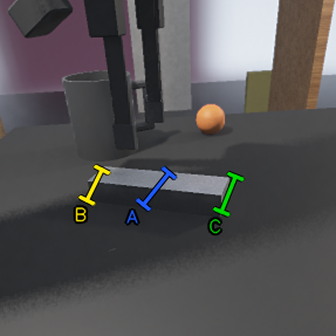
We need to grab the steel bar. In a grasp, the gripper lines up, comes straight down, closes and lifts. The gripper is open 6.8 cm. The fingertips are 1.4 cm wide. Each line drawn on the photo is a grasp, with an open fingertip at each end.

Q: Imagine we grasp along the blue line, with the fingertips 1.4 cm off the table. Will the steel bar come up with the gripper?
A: Yes.
